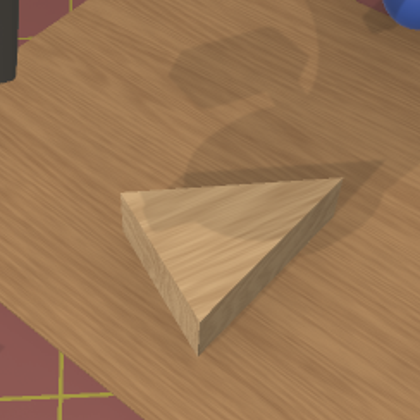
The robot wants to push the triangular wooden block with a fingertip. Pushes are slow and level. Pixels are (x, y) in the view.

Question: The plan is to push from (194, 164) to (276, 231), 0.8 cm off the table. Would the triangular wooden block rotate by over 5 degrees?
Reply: Yes
